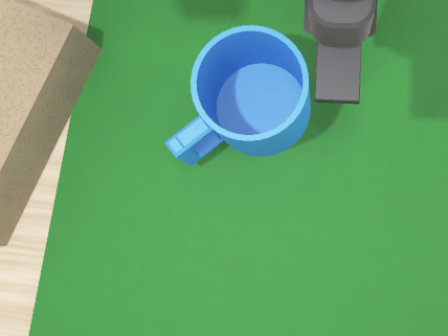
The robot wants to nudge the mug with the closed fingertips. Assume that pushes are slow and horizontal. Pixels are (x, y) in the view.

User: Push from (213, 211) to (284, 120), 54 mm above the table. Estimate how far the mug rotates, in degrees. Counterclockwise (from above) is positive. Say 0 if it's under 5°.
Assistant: 38
